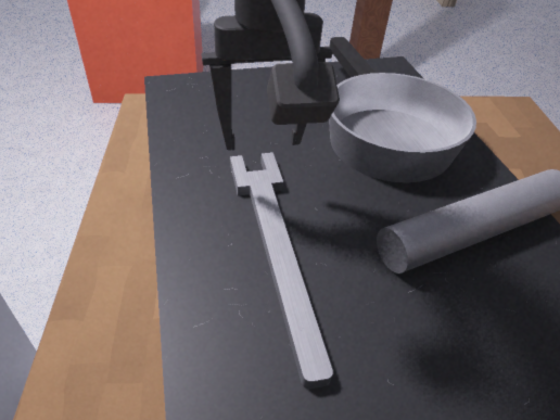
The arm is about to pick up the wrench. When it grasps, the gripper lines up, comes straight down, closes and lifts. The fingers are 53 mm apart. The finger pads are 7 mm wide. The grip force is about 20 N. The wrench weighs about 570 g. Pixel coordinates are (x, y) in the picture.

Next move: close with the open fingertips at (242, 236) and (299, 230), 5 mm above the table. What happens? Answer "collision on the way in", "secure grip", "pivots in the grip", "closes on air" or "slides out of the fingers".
secure grip
